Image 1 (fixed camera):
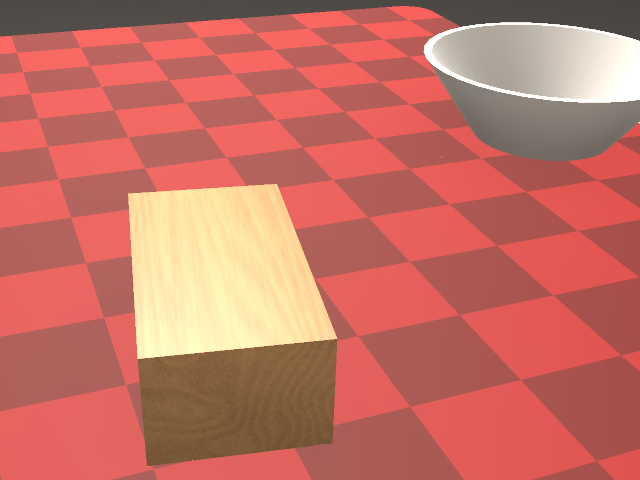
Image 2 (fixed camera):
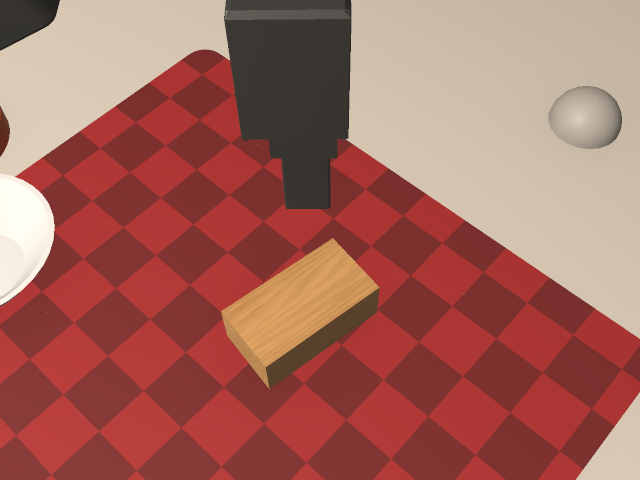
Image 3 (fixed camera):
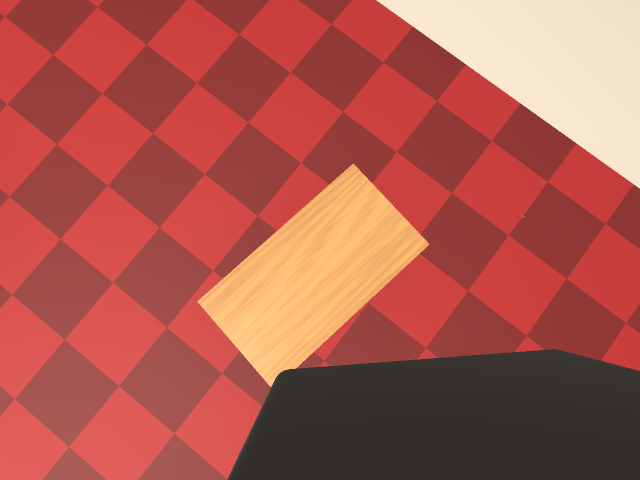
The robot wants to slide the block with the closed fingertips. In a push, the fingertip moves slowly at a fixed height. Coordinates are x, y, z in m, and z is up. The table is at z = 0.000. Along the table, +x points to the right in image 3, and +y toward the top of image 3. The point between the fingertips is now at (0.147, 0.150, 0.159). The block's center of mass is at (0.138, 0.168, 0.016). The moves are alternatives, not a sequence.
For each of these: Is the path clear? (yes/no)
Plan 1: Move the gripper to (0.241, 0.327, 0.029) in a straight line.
yes
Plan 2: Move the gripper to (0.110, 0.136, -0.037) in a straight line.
no
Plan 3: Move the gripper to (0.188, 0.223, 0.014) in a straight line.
yes
